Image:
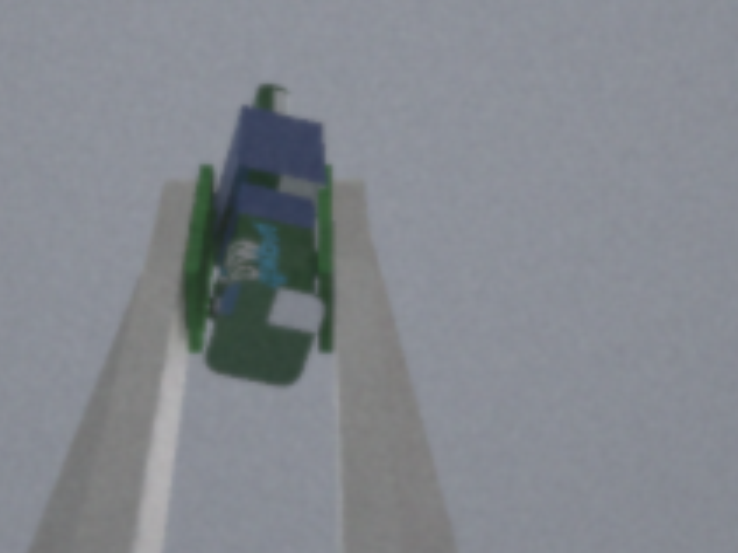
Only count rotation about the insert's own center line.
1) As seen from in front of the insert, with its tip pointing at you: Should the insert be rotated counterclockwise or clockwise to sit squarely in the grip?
clockwise
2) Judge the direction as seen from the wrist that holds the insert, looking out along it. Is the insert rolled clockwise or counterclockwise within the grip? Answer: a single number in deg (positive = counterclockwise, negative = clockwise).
-16
